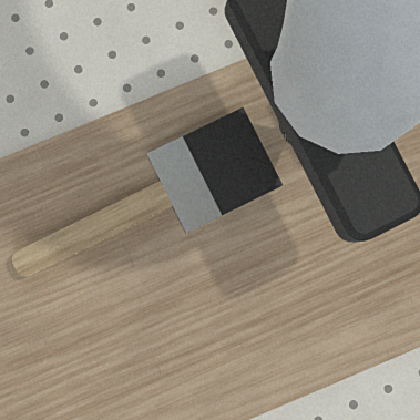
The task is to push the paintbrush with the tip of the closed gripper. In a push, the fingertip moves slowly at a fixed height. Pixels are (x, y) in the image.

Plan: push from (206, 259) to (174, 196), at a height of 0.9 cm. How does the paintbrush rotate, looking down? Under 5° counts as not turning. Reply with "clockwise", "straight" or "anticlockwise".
straight
